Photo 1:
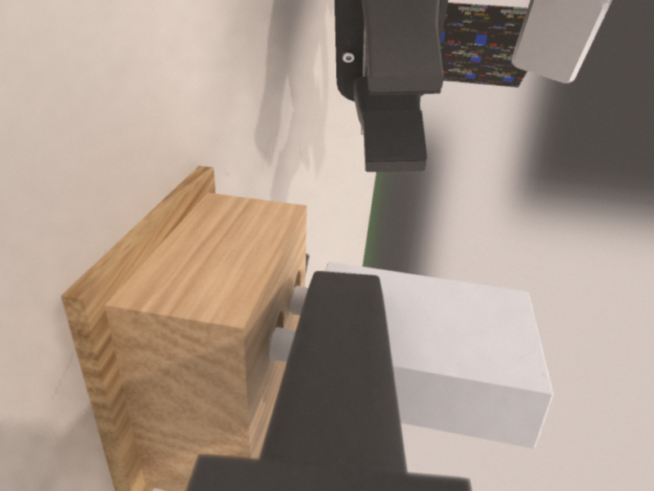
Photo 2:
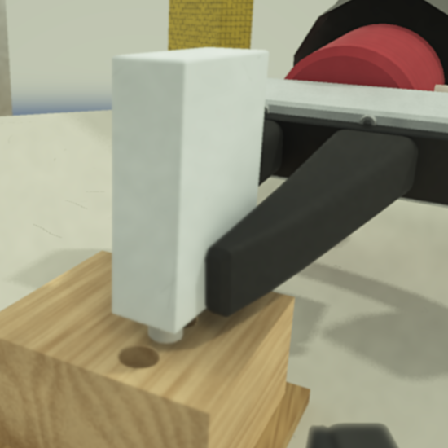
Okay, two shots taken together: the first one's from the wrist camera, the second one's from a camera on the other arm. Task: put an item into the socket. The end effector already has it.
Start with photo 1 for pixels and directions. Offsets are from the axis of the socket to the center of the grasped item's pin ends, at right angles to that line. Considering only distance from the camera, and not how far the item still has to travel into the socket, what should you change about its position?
Move it farther from the camera
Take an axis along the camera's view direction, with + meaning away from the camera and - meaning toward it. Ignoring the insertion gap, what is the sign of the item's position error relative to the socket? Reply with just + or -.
-
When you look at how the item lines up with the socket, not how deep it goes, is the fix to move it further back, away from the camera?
Yes
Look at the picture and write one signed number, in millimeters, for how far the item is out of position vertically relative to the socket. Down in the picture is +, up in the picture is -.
+4 mm
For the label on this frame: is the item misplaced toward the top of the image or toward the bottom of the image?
Bottom
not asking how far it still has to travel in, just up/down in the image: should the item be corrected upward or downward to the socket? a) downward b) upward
b
